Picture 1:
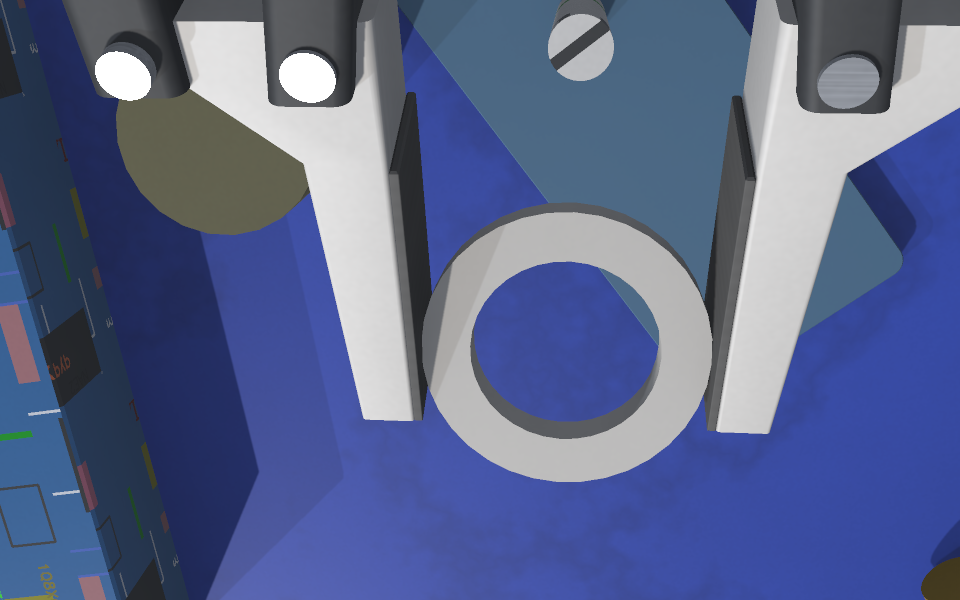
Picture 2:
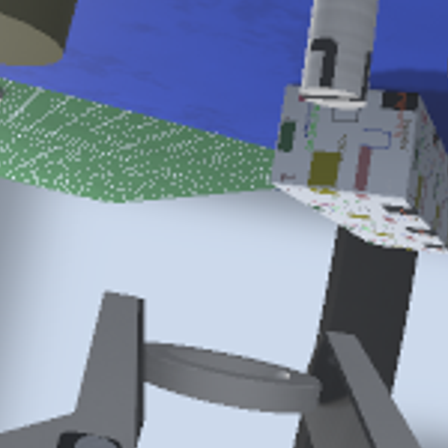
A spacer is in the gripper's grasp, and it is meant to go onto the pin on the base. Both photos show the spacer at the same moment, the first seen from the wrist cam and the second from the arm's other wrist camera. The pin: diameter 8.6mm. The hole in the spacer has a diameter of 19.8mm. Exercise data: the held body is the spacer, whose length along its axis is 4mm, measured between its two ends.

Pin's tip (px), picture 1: (580, 47)
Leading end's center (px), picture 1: (565, 337)
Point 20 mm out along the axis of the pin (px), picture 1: (580, 65)
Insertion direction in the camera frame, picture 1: [0.09, -0.31, 0.95]
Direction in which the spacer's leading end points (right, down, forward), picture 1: [0.10, -0.32, 0.94]
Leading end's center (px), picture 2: (229, 363)
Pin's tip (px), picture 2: (333, 98)
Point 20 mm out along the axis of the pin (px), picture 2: (307, 253)
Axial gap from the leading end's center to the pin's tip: 38 mm
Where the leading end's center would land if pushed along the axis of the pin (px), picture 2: (273, 132)
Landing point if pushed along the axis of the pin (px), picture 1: (569, 245)

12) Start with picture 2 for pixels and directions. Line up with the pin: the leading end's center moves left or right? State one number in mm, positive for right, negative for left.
8

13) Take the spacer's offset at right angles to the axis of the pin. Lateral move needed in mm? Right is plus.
8 mm

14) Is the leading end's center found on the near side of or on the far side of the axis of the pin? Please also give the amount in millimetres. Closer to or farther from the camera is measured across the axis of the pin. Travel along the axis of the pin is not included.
26 mm to the far side

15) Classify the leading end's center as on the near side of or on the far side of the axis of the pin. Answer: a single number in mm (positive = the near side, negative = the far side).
-26
